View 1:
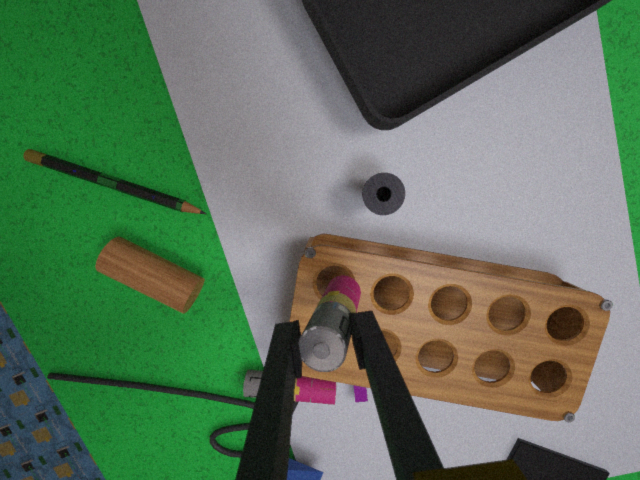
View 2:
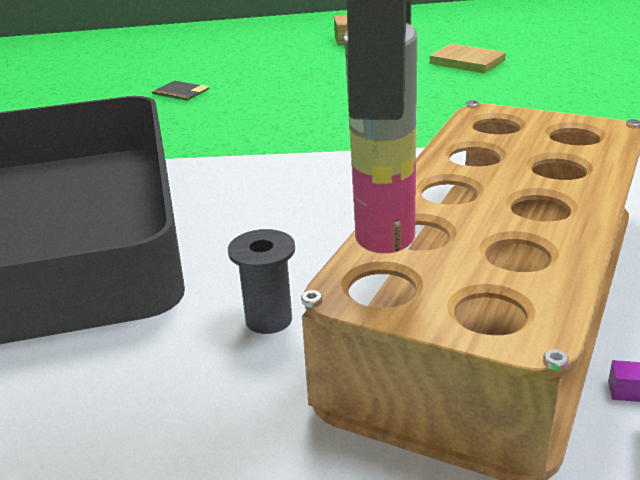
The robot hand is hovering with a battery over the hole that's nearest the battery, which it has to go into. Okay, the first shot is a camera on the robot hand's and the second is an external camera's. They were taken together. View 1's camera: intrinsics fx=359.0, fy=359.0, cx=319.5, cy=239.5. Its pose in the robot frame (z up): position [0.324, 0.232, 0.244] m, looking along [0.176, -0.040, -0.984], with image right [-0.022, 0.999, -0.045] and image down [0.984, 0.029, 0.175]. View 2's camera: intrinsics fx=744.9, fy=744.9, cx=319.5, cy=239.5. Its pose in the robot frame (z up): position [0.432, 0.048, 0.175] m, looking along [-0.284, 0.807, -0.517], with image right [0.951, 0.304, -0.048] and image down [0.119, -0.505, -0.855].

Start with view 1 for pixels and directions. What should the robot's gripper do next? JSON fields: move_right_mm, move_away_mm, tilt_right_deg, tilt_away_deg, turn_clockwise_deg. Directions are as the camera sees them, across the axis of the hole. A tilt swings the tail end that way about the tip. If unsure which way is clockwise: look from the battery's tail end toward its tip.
{"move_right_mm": -5.4, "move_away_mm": 0.1, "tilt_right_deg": 8, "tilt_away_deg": -1, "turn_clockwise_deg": 0}
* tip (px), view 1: (343, 291)
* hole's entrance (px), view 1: (334, 284)
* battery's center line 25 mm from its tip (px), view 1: (337, 308)
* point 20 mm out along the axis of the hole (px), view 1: (333, 295)
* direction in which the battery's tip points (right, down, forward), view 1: [0.19, -0.19, 0.96]
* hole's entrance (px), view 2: (382, 283)
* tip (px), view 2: (385, 235)
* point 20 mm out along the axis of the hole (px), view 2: (381, 227)
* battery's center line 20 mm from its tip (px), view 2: (383, 181)
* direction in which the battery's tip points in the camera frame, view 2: [0.07, 0.77, 0.63]
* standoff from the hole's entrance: 14.2 mm
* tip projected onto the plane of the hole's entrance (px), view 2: (385, 273)
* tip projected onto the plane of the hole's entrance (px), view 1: (343, 283)
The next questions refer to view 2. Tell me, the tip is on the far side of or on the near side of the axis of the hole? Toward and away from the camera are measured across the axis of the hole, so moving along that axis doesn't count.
far side
